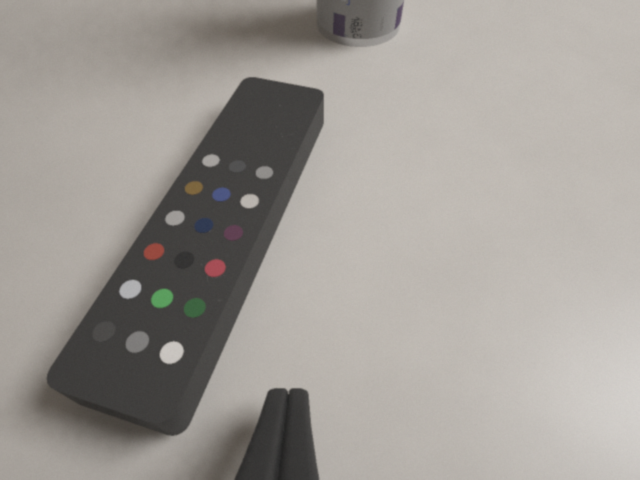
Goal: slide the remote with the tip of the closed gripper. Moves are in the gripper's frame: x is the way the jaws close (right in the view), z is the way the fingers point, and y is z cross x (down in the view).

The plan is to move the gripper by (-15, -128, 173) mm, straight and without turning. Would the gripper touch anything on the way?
Yes.
